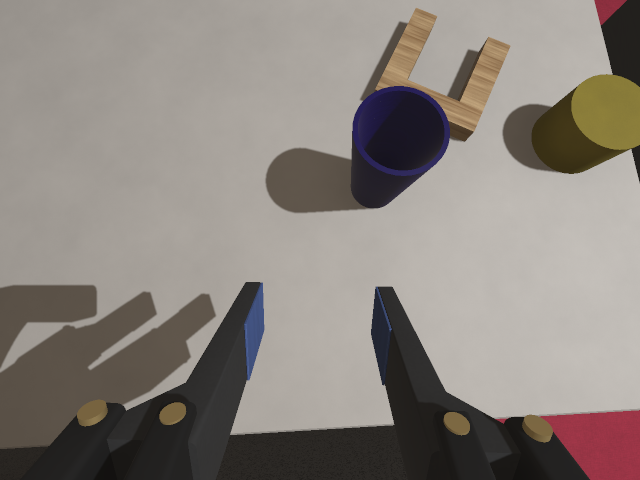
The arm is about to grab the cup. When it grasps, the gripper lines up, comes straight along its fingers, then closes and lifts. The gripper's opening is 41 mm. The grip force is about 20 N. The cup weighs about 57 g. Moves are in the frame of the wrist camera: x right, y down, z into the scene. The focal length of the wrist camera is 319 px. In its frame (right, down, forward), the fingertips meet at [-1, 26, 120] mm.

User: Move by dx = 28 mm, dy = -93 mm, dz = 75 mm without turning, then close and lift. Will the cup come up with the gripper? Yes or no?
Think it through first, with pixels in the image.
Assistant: Open fingertips: [331, 129] and [398, 131]
Their height above the table: 113 mm
Way in: clear.
Between the pads: nothing. They close 3 mm short of it.
Answer: No

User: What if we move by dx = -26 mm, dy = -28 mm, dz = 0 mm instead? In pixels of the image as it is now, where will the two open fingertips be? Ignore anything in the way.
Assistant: [193, 231] and [302, 234]

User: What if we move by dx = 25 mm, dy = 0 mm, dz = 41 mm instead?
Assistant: [327, 289] and [408, 292]

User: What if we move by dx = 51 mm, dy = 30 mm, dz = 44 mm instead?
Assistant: [377, 347] and [458, 350]

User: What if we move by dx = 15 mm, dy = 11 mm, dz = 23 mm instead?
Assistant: [306, 319] and [398, 322]

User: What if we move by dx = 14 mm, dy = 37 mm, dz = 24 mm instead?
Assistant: [305, 378] and [396, 381]

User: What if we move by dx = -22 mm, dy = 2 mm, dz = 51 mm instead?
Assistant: [239, 291] and [316, 294]

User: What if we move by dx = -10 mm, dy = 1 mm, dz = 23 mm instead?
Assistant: [249, 297] and [340, 300]

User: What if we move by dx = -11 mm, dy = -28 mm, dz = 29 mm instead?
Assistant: [250, 233] and [338, 236]
